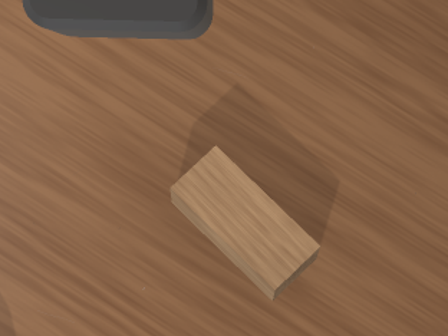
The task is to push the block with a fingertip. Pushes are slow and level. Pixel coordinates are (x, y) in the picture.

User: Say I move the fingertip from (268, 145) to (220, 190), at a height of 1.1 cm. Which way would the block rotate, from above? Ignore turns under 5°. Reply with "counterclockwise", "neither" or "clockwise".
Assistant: counterclockwise
